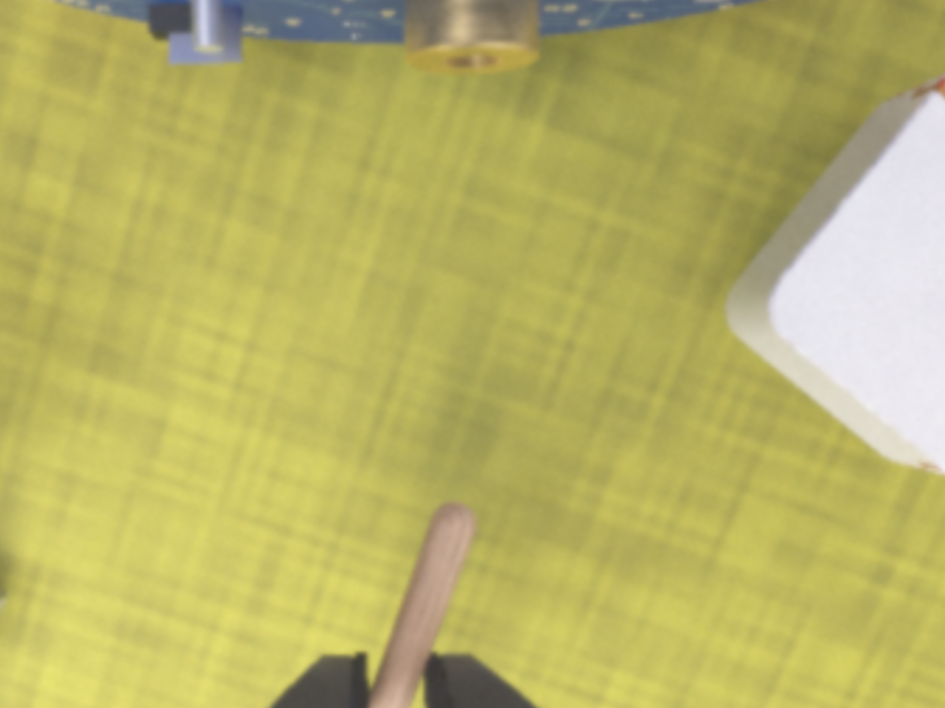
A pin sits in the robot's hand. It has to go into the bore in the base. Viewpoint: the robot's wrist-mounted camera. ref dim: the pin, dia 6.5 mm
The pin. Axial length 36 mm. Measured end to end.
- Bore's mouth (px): (472, 61)
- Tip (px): (461, 503)
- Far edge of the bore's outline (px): (471, 67)
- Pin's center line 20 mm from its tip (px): (414, 633)
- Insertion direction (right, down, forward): [-0.02, -0.97, -0.25]
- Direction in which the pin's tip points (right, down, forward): [0.30, -0.89, -0.33]
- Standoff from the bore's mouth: 55.0 mm
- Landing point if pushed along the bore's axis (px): (465, 68)
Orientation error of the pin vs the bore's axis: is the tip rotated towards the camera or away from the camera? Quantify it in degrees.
4° towards
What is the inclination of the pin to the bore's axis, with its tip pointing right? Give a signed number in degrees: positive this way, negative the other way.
+19
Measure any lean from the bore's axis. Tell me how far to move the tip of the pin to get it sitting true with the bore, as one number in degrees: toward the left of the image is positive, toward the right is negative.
19°
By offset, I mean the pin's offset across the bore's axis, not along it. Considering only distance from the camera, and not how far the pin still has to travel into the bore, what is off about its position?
It is too far from the camera
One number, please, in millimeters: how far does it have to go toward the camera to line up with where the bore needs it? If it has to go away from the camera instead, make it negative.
+3.8 mm
